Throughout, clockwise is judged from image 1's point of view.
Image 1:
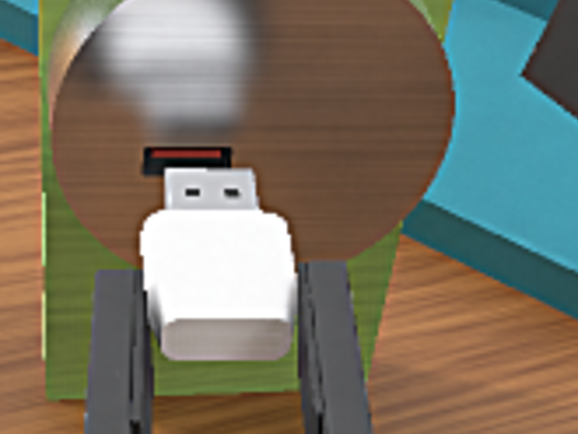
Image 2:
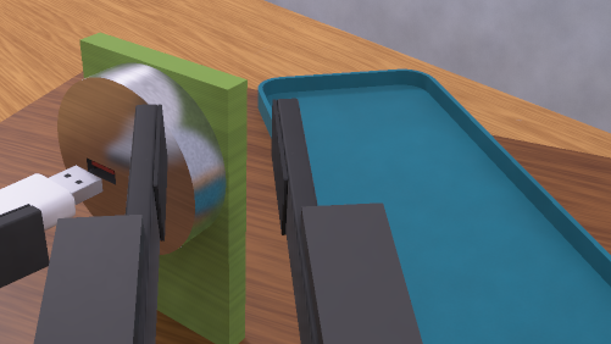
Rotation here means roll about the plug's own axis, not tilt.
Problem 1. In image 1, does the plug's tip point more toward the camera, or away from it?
Away
